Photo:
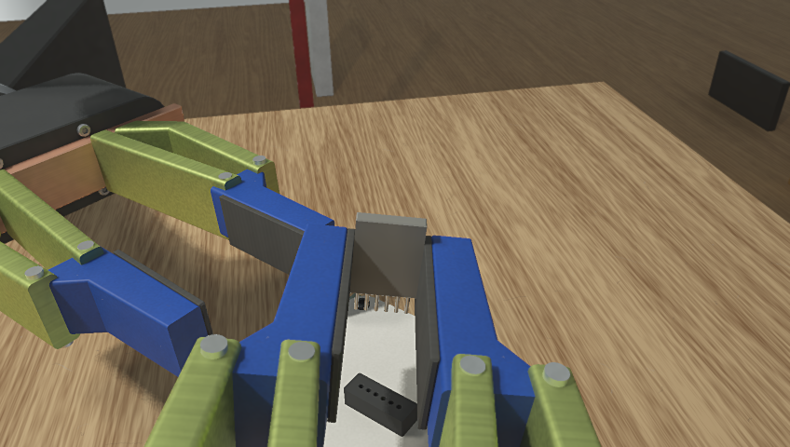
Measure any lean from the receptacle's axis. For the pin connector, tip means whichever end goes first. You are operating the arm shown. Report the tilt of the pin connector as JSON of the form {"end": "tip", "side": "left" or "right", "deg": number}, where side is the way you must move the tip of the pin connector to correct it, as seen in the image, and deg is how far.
{"end": "tip", "side": "right", "deg": 7}

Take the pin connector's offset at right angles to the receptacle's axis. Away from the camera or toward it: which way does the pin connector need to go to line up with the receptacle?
toward

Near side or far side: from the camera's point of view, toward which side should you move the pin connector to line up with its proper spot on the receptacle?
Near side

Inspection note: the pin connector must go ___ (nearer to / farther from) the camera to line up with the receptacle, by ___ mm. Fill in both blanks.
Nearer to, 3.2 mm

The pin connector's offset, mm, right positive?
1.2 mm

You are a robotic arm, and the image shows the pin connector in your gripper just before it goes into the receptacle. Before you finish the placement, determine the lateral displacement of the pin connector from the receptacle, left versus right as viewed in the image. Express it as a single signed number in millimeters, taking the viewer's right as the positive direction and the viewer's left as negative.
+1.2 mm

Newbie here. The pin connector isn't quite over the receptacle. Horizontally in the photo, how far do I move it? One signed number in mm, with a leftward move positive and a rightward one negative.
+1.2 mm

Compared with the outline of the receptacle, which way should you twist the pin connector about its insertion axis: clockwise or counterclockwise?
Twist it clockwise.

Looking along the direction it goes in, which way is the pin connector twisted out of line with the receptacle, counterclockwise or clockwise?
It's twisted 35° counterclockwise out of line.
